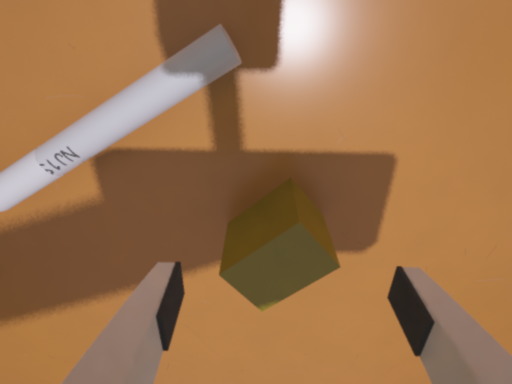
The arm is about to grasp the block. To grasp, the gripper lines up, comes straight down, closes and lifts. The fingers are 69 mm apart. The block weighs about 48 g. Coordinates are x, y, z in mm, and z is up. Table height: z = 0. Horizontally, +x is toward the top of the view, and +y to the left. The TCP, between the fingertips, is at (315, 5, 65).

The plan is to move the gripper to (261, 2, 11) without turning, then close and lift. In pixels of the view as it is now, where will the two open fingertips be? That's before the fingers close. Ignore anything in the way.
(219, 279) and (340, 281)

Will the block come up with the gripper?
No.
